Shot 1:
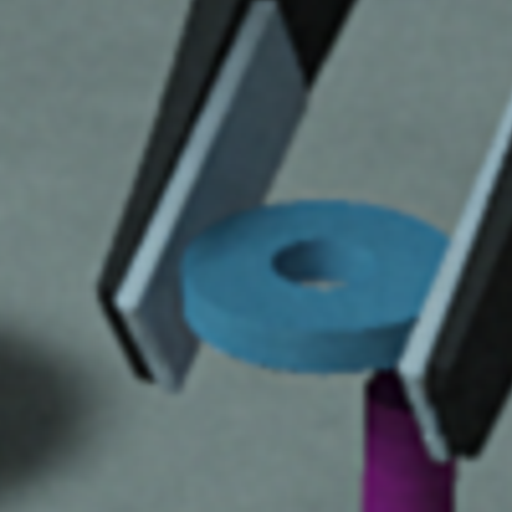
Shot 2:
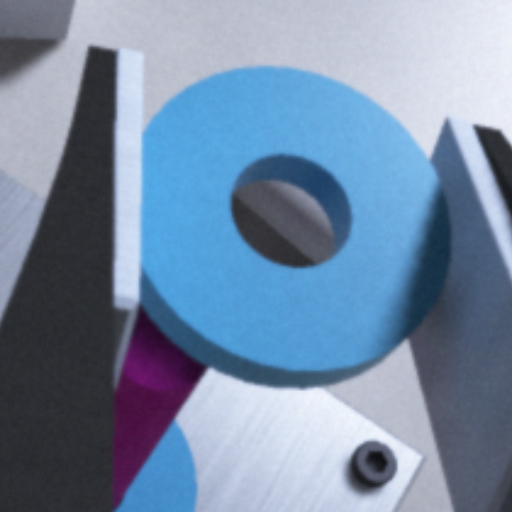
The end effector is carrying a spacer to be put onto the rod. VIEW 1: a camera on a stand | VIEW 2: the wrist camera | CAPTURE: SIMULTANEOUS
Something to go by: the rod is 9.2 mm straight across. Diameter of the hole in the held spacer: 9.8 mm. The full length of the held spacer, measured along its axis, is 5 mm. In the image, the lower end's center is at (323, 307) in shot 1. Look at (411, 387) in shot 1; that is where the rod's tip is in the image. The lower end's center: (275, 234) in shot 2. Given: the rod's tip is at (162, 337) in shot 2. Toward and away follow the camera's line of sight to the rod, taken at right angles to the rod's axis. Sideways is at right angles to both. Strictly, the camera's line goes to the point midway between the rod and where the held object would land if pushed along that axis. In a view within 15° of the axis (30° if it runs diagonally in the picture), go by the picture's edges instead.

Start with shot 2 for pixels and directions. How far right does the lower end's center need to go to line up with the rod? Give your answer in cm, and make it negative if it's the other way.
-0.36
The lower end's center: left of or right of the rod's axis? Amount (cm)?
right, 0.36 cm
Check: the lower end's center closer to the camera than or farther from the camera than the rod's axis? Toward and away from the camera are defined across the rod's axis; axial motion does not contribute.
farther
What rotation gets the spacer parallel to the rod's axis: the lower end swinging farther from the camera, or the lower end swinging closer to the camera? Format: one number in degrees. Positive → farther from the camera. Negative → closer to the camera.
0
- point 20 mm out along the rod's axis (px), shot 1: (416, 198)
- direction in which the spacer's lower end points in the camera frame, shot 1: [-0.02, 0.82, 0.57]
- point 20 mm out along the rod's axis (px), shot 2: (217, 237)
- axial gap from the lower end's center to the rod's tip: 1.02 cm
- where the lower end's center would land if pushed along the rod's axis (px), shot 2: (244, 284)
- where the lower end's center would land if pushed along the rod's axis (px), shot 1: (322, 402)
